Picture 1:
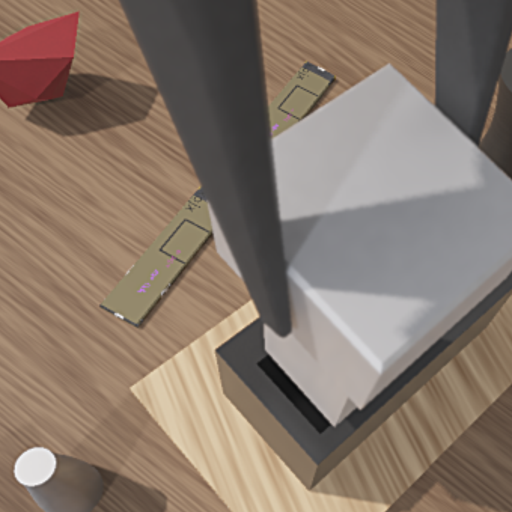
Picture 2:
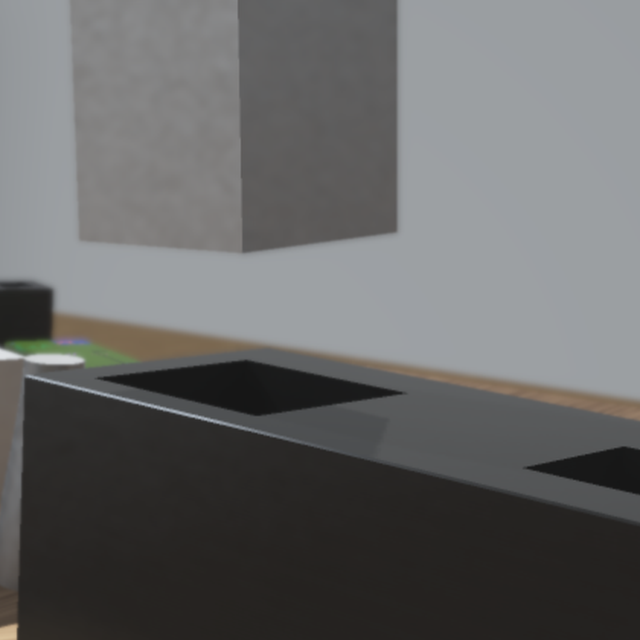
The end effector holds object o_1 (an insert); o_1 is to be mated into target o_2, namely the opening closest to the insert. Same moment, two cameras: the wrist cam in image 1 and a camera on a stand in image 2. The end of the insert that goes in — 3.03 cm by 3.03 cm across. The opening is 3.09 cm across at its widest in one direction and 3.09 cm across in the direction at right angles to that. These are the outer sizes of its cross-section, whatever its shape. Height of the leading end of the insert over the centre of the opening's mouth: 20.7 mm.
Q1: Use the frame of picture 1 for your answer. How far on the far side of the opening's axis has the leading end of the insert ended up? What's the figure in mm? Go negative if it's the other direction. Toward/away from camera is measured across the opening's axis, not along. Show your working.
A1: Picture 1: tip at (338, 354), opening at (324, 368)
Picture 2: tip at (238, 237), opening at (251, 385)
Let g be the gap along the axis, d the offset away from picture 1's camera, and s the offset to the right in picture 1
s ≈ 3.3 mm
In picture 1 it looks 4.8 mm out along the axis: 0.35 g + 0.94 d - 0.02 s = 4.8
In picture 2 it looks 19.8 mm out along the axis: 0.98 g - 0.02 d - 0.17 s = 19.8
Solving: g = 20.7 mm, d = -2.5 mm
Answer: -2.5
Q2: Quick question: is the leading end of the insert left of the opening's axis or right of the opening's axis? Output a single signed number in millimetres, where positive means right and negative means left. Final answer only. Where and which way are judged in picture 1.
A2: 3.3
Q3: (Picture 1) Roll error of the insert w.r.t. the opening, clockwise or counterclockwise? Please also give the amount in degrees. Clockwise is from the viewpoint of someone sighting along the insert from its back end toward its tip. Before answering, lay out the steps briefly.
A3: Across its tip, its midline runs from (304, 317) to (373, 392)
Matched to the opening, that would run from (304, 317) to (373, 392)
So it's rolled about 0°
Answer: 0°
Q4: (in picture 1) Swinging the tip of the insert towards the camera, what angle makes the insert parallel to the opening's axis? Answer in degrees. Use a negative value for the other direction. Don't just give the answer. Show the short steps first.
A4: If it were straight, the insert would be seen about 22° from end-on
It's seen about 18° from end-on
Its back end leans 22 - 18 = 4° towards the camera, so its tip points away from the camera
Answer: 4
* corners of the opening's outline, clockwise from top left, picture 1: (256, 363), (327, 307), (390, 372), (320, 434)
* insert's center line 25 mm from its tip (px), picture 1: (347, 326)
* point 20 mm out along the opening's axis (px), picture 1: (329, 345)
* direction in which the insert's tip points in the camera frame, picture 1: [-0.16, 0.37, 0.91]
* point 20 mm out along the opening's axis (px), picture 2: (259, 240)
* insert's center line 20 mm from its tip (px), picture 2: (235, 85)
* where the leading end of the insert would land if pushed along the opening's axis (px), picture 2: (229, 388)
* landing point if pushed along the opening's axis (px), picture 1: (332, 377)
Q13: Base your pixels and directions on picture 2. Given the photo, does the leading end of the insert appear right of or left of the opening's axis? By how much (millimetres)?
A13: 2.9 mm left
